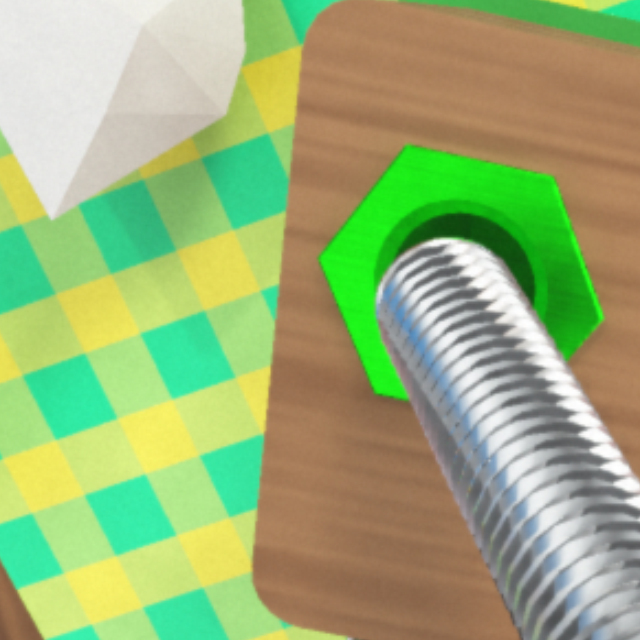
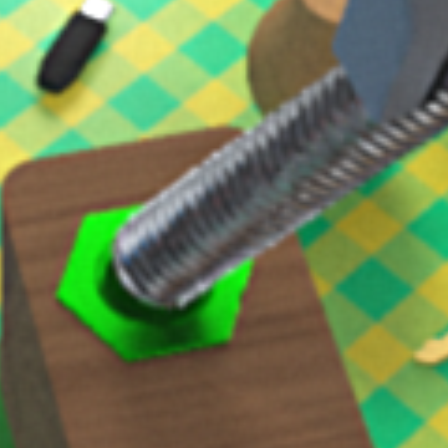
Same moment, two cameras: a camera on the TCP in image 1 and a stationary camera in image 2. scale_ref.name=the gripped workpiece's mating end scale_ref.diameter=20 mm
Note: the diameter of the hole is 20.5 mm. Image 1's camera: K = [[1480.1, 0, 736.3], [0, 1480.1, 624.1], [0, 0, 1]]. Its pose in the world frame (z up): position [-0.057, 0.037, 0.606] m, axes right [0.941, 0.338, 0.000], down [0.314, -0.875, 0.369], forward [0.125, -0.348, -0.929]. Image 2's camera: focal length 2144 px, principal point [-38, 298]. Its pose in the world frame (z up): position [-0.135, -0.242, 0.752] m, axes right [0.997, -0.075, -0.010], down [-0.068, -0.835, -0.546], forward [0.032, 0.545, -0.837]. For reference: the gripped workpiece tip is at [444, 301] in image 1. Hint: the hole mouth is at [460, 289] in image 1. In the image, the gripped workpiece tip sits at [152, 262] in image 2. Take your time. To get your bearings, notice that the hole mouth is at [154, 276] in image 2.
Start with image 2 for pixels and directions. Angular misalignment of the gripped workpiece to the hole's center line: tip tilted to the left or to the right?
Left
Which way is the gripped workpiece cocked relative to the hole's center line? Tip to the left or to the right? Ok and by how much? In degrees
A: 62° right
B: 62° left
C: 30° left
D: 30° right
C
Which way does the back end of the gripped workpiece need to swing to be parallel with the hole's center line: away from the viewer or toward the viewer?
Away
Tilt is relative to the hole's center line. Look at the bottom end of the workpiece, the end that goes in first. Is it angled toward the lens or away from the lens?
away
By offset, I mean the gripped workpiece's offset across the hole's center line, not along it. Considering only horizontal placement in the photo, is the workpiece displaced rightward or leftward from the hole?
It's displaced leftward.
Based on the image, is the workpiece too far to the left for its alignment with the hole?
Yes
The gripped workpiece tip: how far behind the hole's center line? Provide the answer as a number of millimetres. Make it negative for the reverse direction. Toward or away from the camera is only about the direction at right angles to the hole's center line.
-1.2
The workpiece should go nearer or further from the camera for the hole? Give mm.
Further, 1.2 mm.
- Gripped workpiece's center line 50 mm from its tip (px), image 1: [554, 506]
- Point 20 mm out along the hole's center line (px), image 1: [433, 313]
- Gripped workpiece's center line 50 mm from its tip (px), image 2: [305, 156]
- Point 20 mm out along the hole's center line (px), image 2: [161, 218]
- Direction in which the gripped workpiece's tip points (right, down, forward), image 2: [-0.47, 0.36, 0.80]
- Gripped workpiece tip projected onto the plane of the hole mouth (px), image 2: [150, 280]
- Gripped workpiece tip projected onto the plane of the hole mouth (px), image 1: [452, 293]
